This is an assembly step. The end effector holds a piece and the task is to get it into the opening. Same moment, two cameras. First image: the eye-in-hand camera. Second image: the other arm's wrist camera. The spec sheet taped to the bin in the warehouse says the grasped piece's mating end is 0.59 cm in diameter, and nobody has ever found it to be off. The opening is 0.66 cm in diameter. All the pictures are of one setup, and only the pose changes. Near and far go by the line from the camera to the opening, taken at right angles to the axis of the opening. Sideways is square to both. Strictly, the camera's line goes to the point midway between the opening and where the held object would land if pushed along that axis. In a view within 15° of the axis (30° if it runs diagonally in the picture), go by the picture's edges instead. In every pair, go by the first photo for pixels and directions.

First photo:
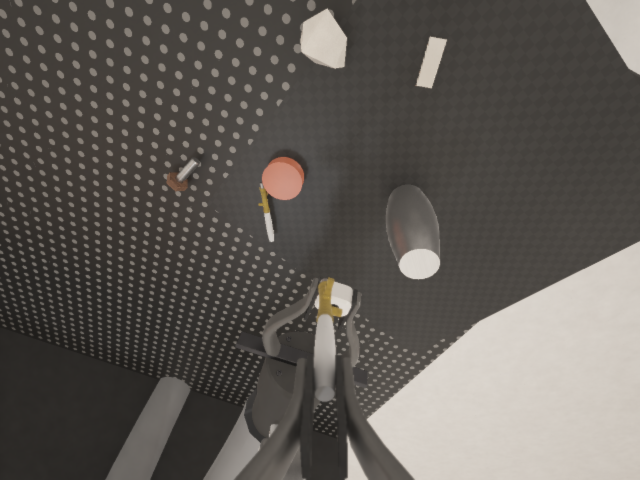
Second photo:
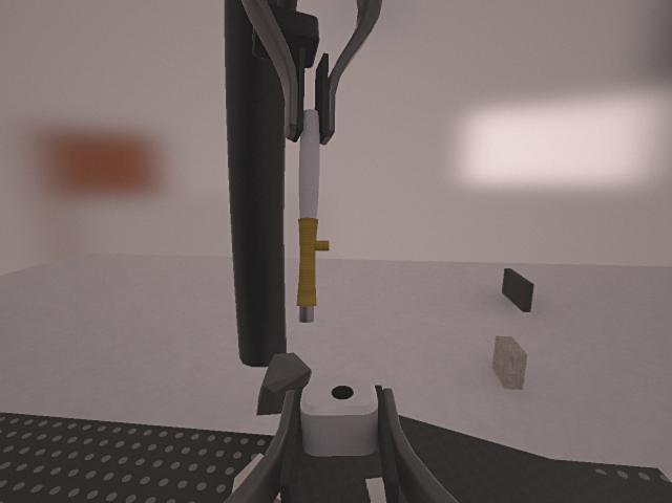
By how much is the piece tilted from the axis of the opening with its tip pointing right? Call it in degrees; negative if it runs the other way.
-5
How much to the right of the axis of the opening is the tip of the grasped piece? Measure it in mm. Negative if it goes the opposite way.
-8.2
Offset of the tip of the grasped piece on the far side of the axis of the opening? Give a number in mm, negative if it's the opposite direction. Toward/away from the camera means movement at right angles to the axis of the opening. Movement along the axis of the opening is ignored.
-31.4
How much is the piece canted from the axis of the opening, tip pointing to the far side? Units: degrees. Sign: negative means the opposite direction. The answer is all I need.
18
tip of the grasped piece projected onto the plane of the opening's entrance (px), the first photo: (327,271)
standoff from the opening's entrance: 10.8 mm

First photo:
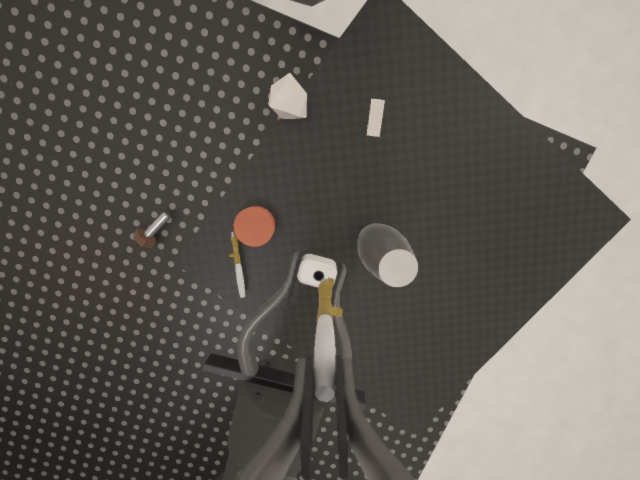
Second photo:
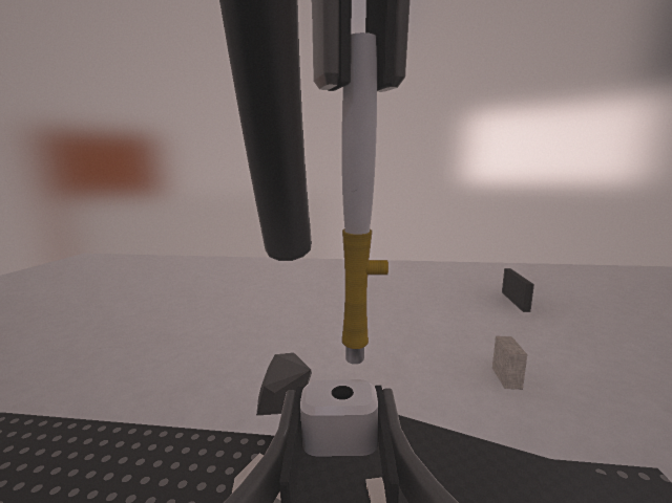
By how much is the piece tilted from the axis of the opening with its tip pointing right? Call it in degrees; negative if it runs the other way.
0
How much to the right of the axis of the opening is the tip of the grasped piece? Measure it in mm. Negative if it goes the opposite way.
4.2
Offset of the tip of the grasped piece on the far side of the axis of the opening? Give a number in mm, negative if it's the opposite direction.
0.3
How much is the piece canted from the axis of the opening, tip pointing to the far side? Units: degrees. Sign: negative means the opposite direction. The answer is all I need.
-6
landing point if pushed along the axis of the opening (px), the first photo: (325,276)
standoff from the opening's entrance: 11.4 mm

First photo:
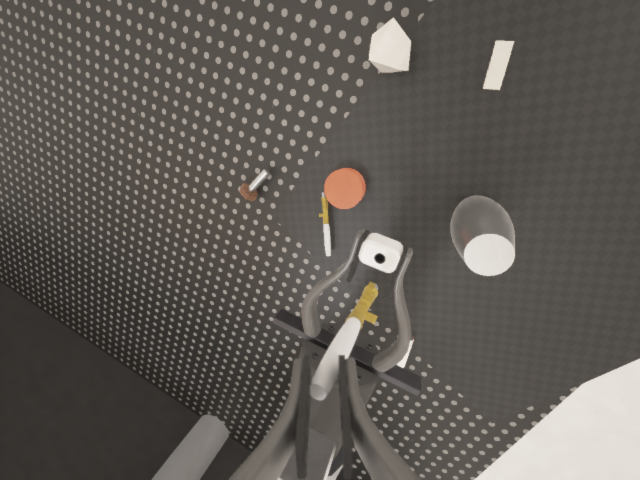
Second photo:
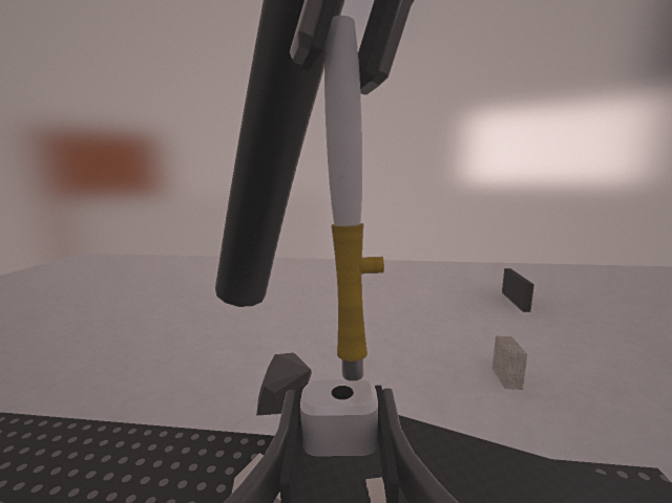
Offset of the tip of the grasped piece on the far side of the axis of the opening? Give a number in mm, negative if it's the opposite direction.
11.8
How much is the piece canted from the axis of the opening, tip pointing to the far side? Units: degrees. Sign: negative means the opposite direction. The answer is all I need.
2
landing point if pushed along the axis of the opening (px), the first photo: (378,276)
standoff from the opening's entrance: 13.9 mm
